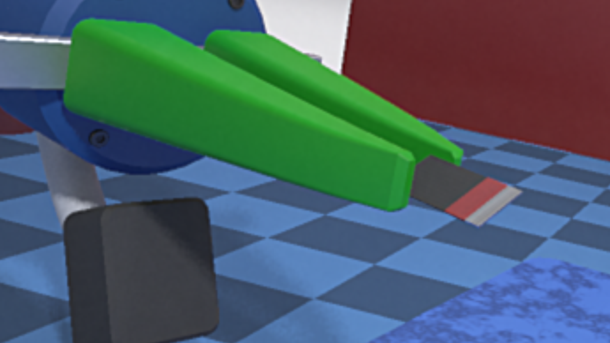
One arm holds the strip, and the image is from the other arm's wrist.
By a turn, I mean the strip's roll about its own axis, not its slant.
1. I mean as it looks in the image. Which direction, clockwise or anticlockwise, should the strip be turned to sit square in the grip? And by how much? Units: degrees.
29° clockwise
